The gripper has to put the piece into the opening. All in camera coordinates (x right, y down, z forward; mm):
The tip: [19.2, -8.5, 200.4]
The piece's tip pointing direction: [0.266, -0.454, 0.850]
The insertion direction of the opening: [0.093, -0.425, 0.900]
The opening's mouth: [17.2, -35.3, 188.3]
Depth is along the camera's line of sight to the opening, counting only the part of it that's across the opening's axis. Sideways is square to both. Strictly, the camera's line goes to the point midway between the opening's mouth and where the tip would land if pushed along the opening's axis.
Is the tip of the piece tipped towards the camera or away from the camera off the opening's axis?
towards

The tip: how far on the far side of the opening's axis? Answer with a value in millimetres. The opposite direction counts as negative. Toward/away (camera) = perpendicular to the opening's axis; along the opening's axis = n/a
+29.4

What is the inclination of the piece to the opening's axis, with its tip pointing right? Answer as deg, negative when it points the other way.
+10

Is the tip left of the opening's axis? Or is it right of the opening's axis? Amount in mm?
right, 1.6 mm
